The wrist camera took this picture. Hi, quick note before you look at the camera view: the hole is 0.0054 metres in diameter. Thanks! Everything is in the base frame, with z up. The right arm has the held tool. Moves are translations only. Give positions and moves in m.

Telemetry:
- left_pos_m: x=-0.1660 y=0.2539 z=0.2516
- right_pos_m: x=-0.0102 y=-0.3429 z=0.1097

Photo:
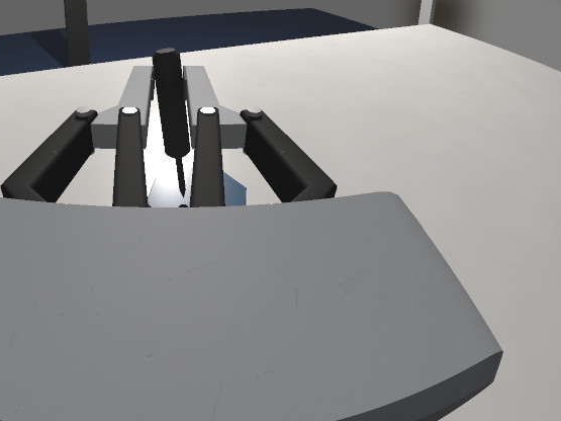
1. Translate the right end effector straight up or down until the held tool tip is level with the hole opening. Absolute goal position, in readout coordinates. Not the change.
x=-0.0102 y=-0.3429 z=0.1046
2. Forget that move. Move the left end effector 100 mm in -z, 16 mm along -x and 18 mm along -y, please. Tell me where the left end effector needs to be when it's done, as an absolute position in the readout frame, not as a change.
x=-0.1820 y=0.2359 z=0.1516
